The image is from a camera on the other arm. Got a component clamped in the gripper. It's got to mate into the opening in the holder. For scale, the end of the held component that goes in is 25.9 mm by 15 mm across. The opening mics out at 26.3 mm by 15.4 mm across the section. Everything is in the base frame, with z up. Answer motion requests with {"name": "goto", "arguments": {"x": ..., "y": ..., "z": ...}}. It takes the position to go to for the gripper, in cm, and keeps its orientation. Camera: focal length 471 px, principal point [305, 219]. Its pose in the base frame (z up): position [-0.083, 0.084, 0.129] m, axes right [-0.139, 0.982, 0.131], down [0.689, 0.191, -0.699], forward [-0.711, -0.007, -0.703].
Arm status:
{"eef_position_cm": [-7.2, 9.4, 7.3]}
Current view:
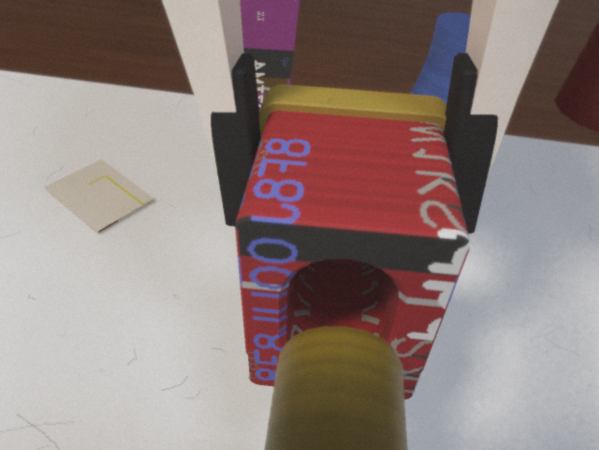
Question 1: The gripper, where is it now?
[-7.2, 9.4, 7.3]
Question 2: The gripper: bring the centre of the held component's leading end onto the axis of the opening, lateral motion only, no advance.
{"name": "goto", "arguments": {"x": -7.2, "y": 9.4, "z": 7.3}}
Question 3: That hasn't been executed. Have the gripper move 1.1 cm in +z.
{"name": "goto", "arguments": {"x": -7.2, "y": 9.4, "z": 8.4}}
